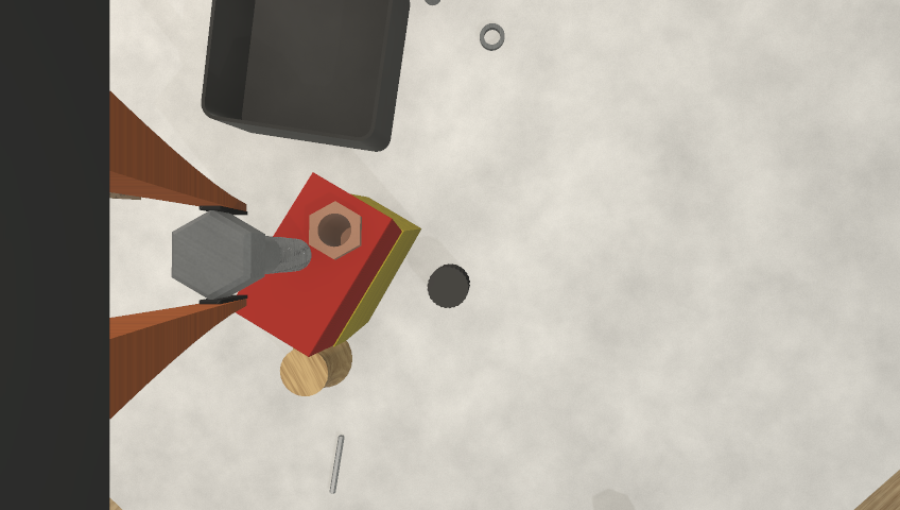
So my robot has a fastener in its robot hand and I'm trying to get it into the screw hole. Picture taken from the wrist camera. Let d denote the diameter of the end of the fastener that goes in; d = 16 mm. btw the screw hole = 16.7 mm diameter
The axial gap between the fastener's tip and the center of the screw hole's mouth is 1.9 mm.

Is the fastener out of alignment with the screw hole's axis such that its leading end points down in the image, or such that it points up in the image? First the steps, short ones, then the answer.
Leading end at (296, 255)
50 mm back along its center line: (254, 255)
If it were straight, that would be at (254, 245)
The difference has a component of 9.2 px down in the image
At about 2.62 px/mm, that's 9.2 / 2.62 = 3.5 mm
Its back end leans asin(3.5 / 50) = 4° that way, so its leading end points up in the image
Answer: Up
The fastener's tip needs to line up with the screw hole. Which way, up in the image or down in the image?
Up
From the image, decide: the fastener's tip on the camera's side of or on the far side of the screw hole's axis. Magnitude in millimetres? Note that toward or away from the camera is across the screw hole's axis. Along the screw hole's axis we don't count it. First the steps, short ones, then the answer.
Leading end at (296, 255), screw hole at (334, 230)
Gap along the axis ≈ 1.9 mm
Pushed straight in, it lands at (297, 255)
Its miss has a component of 25.8 px away from the camera
Scale that way ≈ 2.01 px/mm
Offset = 25.8 / 2.01 = 12.8 mm
Answer: Far side, 12.8 mm
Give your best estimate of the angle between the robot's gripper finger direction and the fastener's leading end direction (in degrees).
0 deg
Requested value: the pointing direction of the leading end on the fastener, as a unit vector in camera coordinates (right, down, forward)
[0.00, 0.00, 1.00]
